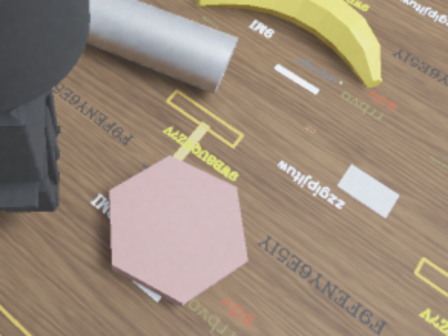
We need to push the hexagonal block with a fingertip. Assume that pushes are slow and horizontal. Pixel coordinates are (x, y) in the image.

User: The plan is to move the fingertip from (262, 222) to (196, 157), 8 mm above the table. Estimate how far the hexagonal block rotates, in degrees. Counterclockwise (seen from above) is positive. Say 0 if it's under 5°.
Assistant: 31
